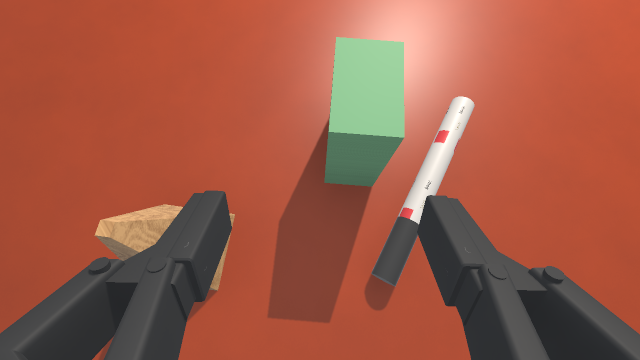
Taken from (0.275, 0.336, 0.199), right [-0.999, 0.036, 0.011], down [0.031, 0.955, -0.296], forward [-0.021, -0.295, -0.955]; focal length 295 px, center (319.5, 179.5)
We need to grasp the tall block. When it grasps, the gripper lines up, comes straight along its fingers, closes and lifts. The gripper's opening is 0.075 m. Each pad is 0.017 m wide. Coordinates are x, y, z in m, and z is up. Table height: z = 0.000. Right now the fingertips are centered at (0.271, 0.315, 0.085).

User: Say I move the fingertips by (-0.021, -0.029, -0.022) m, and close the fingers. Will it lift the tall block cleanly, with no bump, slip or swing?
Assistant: No.
